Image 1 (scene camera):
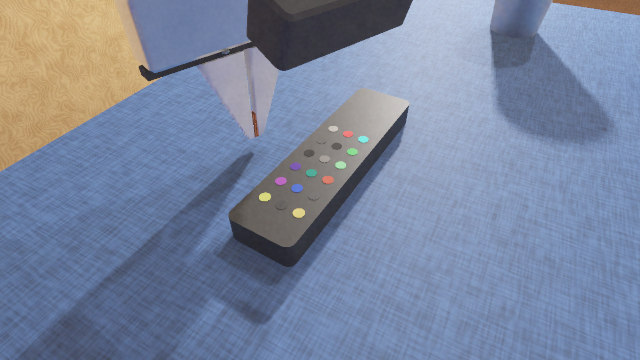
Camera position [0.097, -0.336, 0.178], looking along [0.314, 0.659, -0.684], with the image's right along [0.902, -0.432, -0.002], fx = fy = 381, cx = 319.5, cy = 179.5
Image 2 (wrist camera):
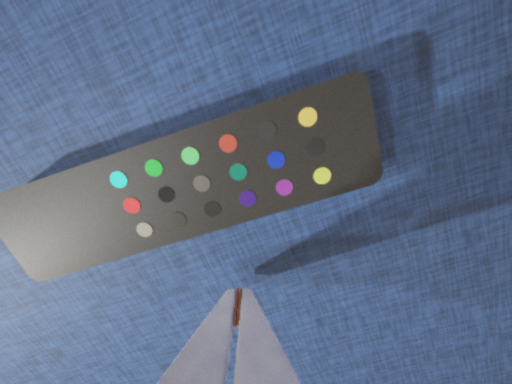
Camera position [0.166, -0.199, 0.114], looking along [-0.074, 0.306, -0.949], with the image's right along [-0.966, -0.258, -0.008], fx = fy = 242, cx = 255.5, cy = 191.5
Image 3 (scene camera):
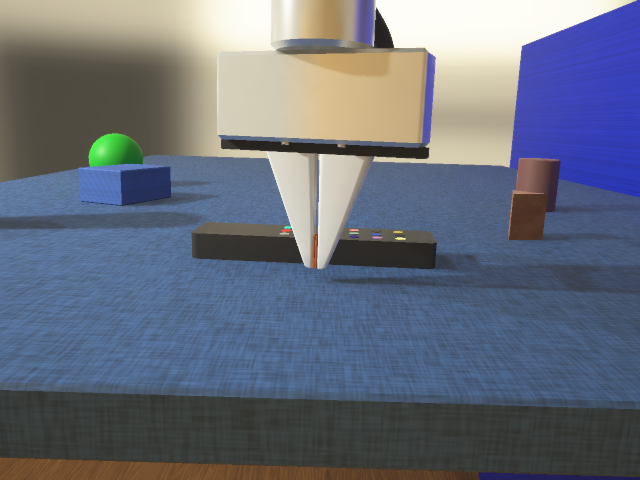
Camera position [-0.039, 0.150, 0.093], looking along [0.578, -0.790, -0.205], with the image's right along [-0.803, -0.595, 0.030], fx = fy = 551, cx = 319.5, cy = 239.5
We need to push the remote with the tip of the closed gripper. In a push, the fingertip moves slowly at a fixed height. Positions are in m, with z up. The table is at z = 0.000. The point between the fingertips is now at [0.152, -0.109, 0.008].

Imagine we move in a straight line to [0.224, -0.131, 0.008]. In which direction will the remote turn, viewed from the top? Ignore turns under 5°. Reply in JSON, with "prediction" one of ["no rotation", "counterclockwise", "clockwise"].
{"prediction": "clockwise"}

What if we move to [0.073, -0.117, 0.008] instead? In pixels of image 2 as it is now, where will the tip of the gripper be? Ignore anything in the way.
[383, 311]

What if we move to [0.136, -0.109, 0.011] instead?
[268, 301]

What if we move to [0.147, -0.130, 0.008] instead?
[259, 259]

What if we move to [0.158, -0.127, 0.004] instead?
[238, 254]
